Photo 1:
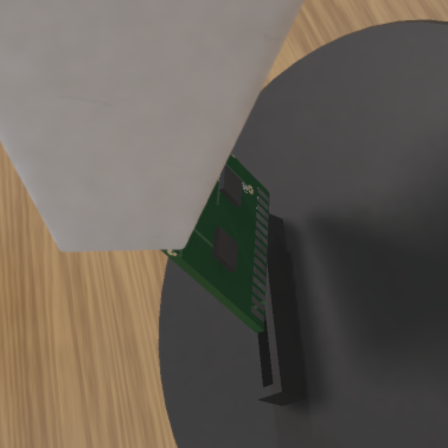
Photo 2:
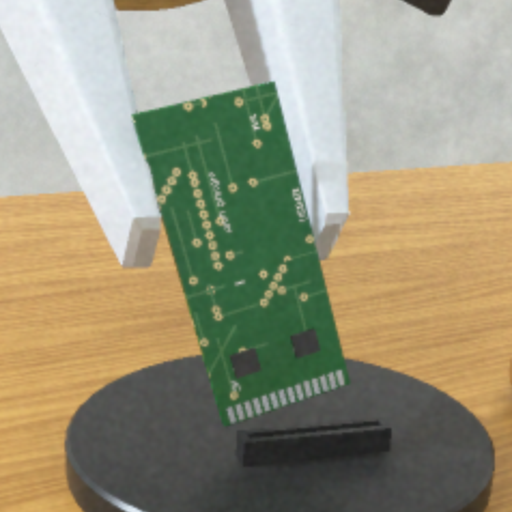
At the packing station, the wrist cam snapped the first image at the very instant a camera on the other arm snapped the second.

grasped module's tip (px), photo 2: (288, 404)
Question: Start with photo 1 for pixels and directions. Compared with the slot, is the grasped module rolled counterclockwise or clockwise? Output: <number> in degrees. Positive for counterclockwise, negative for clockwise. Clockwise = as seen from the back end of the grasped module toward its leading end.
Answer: 2
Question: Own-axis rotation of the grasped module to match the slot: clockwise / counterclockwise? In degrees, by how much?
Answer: clockwise, 2°
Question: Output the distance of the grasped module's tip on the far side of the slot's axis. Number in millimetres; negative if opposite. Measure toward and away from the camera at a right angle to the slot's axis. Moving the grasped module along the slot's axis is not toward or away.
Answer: -2
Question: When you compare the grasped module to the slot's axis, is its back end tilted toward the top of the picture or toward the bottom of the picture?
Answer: up
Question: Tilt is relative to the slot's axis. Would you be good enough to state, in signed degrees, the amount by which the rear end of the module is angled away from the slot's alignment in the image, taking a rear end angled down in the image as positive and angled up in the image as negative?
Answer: -18°
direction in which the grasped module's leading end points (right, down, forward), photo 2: [0.19, 0.91, 0.37]
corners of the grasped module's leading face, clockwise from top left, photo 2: (223, 425), (348, 382), (350, 384), (225, 427)
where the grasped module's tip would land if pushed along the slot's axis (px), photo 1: (279, 264)
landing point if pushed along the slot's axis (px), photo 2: (287, 420)
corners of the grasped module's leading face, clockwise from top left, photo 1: (263, 196), (270, 193), (264, 331), (256, 333)
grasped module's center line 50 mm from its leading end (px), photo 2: (227, 184)
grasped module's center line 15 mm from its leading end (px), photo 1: (213, 210)
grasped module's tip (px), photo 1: (264, 258)
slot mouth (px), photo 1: (259, 299)
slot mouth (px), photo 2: (315, 429)
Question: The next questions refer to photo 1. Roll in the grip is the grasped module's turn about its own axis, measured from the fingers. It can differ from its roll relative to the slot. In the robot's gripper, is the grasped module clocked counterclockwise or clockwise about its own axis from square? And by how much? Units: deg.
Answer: clockwise, 1°
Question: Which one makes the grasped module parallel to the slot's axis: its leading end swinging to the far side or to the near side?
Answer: near side
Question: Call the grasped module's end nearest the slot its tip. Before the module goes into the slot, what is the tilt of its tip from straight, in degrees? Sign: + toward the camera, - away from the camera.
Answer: -2°
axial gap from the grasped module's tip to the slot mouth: 4 mm
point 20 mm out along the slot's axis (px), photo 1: (173, 272)
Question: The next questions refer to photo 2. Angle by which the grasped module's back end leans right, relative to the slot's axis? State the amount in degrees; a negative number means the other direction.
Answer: -17
